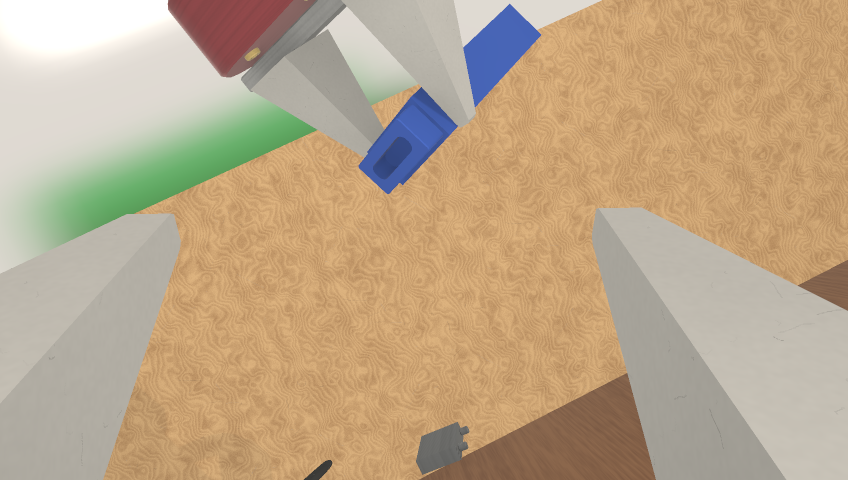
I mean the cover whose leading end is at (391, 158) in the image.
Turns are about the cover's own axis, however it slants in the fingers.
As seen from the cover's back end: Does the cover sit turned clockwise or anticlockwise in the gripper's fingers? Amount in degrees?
clockwise, 12 degrees
